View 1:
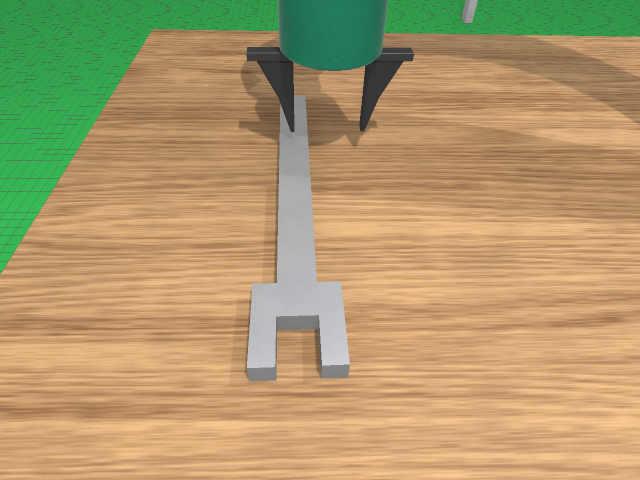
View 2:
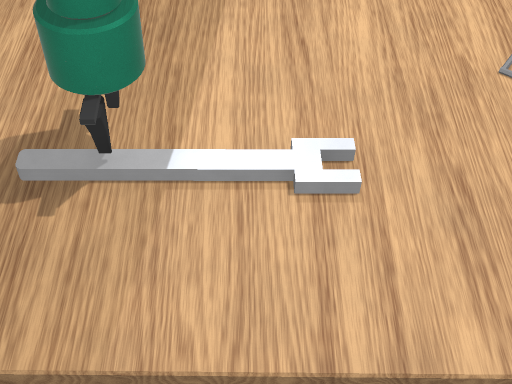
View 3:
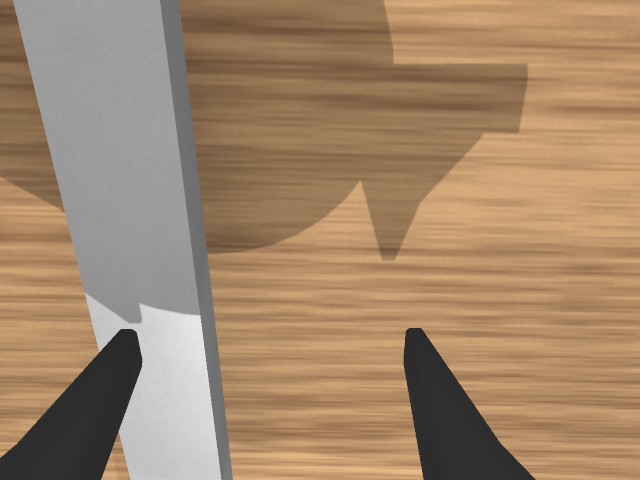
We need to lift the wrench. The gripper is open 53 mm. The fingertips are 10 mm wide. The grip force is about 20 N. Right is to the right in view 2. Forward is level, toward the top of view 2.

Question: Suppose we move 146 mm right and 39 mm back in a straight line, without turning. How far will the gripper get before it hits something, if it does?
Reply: All the way
